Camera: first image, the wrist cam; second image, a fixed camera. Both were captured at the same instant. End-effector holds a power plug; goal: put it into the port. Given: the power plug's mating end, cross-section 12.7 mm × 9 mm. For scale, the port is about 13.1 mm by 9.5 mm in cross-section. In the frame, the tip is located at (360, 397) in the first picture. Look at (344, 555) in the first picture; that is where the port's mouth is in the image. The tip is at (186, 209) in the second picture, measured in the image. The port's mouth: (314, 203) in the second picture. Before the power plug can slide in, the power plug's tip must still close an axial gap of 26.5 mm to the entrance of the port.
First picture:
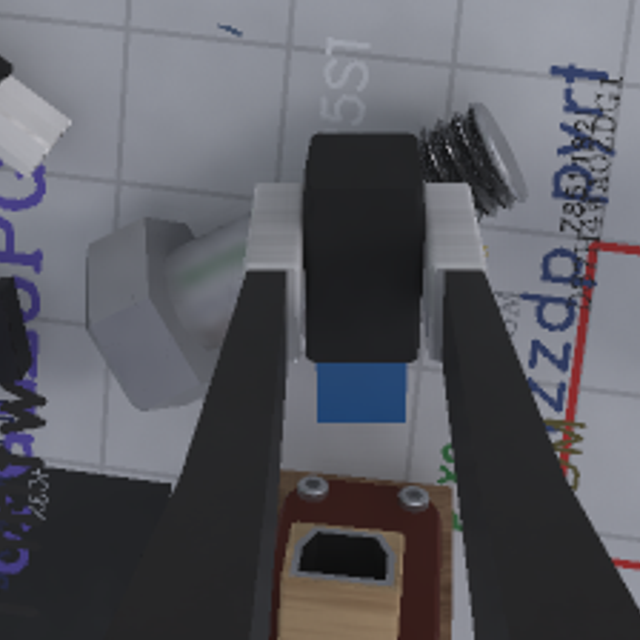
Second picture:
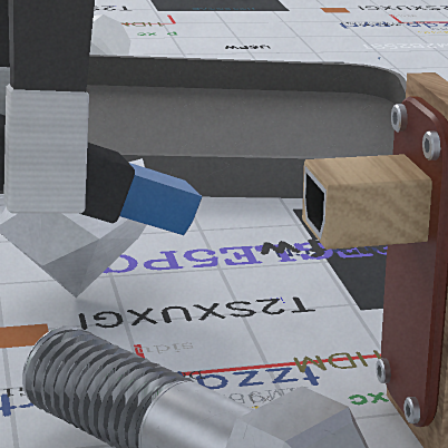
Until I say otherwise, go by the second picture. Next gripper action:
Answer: Swing the power plug's tail end 20° down in the image and 9° farther from the camera, pivoting on its tip. Turn it 6° clockwise, as seen from its tail end. Move the power plug 1 mm down in the image and 1 mm closer to the camera. Then guide it straight in.
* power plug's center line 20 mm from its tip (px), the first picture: (362, 305)
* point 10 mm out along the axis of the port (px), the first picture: (348, 496)
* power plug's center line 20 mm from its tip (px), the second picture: (91, 179)
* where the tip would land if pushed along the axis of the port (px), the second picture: (313, 201)
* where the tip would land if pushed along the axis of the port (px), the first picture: (350, 557)
